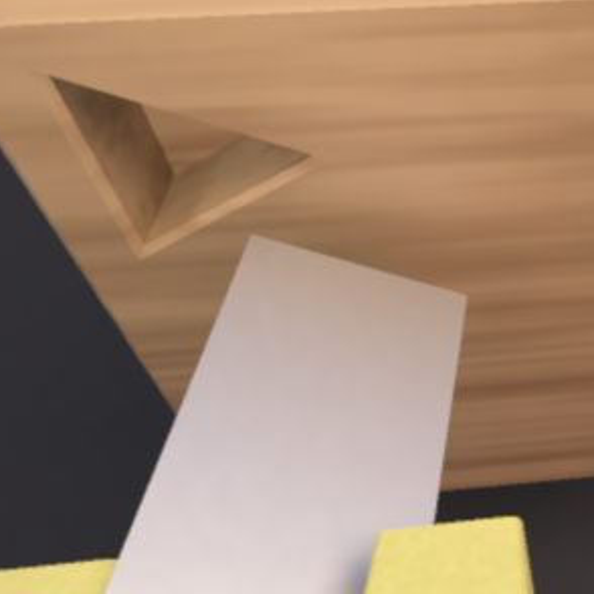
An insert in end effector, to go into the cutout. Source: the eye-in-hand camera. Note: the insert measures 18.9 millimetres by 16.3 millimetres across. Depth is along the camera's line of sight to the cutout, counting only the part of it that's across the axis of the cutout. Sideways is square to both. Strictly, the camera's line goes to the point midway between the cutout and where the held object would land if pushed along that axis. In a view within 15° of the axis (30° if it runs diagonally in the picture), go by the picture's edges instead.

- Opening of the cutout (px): (170, 169)
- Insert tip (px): (346, 300)
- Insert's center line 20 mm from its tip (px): (282, 528)
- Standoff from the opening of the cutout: 5 mm
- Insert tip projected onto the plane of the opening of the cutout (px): (354, 256)
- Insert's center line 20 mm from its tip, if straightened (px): (303, 527)

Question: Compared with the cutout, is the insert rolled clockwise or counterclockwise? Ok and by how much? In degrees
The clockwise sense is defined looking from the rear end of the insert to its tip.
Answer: Counterclockwise, 2 degrees

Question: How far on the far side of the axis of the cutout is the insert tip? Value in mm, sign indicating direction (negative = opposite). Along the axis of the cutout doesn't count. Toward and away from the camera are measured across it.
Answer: 6

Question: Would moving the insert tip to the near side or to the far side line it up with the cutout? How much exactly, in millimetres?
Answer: Near side, 6 mm

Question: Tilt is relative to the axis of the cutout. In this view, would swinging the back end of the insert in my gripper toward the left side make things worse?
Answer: Yes
